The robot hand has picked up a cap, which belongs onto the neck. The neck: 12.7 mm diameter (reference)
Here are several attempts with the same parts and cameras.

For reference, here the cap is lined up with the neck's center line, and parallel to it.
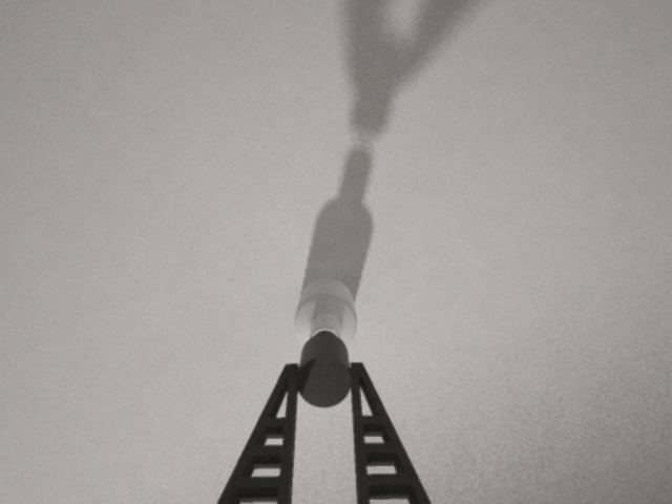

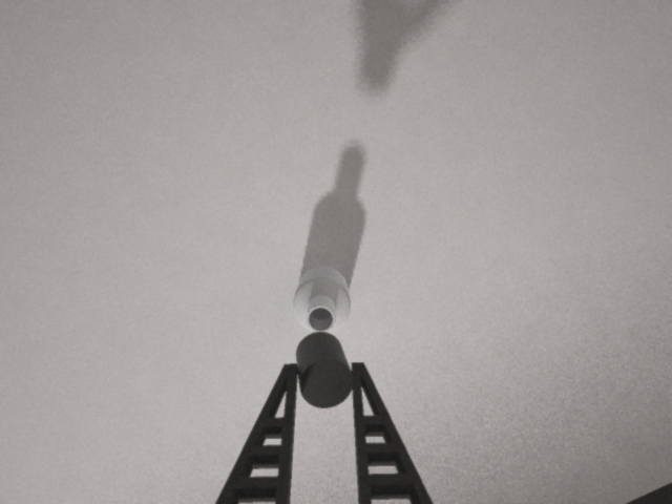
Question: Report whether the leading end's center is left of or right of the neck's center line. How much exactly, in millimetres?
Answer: 0 mm
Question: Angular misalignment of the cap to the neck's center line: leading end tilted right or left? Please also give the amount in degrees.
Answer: 8 degrees left
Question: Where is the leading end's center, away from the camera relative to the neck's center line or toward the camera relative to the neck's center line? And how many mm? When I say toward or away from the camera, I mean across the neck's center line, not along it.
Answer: 3 mm away
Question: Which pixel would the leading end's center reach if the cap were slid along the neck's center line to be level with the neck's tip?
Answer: (321,326)

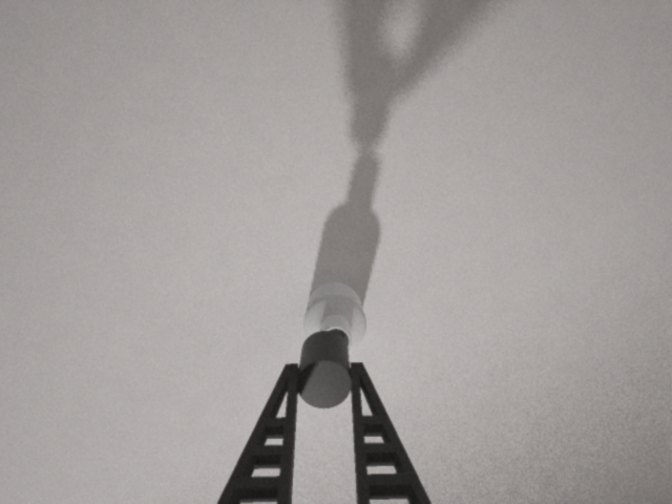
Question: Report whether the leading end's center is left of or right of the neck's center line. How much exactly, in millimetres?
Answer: 4 mm left
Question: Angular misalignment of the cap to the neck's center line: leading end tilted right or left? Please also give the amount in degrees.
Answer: 0 degrees
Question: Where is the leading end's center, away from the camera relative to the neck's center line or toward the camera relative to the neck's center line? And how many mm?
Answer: 0 mm
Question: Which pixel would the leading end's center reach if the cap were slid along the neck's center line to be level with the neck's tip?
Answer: (325,341)

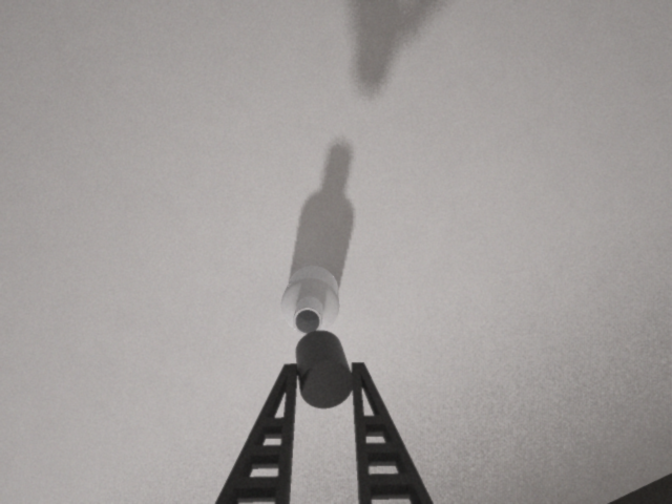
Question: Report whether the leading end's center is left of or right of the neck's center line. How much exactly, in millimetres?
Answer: 6 mm right
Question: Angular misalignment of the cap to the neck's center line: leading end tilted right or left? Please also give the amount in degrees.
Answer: 9 degrees left
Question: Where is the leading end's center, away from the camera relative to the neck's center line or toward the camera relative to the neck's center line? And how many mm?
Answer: 1 mm away
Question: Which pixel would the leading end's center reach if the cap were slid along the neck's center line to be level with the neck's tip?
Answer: (320,325)

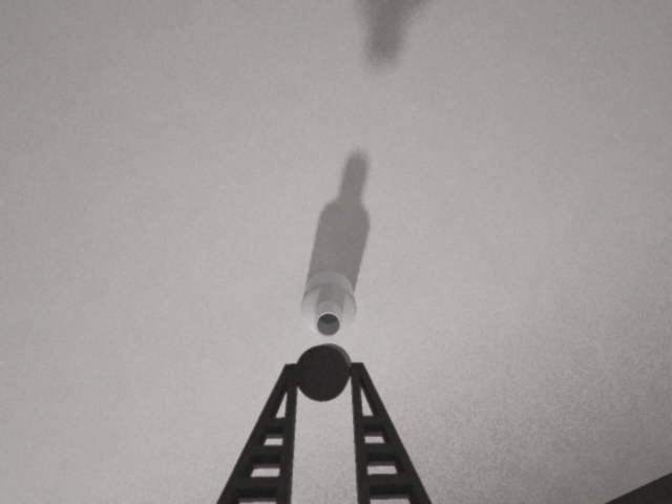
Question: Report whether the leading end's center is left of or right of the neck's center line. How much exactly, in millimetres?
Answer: 0 mm
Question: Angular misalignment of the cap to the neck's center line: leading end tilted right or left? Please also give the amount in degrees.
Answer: 6 degrees right
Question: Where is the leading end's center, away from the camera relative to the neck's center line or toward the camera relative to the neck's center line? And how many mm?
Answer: 3 mm away
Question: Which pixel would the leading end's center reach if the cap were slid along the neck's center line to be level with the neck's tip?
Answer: (328,331)

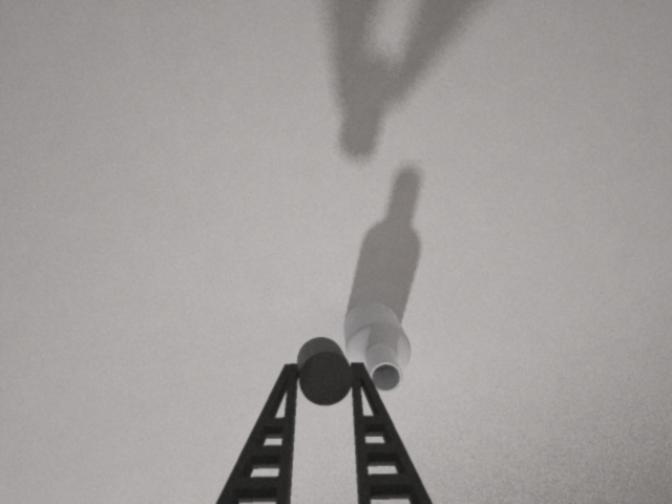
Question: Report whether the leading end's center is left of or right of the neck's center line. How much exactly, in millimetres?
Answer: 23 mm left
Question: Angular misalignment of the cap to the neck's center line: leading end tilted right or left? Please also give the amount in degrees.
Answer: 7 degrees left
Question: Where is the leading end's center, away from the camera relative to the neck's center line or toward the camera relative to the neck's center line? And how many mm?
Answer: 12 mm toward
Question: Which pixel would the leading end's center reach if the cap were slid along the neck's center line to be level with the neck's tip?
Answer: (320,355)

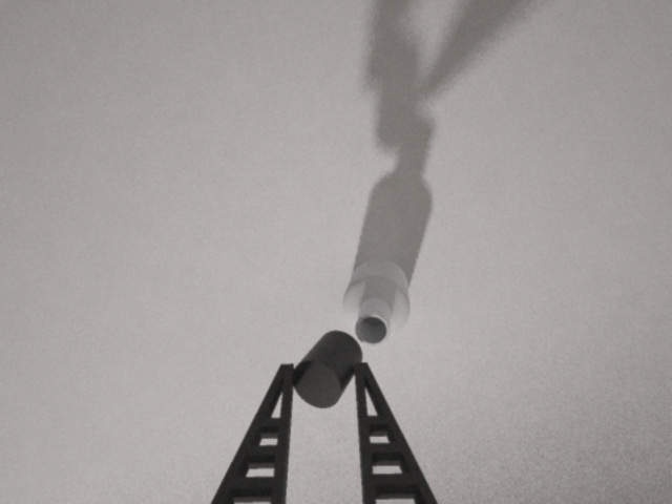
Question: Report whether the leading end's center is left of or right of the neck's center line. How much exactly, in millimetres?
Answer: 9 mm left
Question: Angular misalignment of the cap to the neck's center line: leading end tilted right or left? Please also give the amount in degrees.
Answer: 13 degrees right
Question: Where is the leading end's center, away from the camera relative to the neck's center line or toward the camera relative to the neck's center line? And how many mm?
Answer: 9 mm away
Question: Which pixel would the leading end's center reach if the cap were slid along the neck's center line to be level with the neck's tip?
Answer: (342,345)

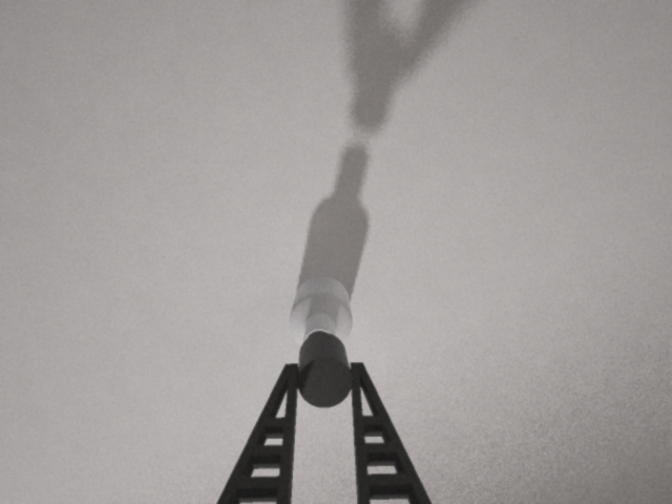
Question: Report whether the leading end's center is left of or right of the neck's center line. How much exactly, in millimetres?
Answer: 1 mm right
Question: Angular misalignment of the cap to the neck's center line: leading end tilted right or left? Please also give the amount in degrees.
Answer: 3 degrees left
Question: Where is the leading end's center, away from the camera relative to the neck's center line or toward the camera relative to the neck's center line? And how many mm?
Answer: 1 mm toward
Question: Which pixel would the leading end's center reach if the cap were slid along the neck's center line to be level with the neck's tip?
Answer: (323,341)
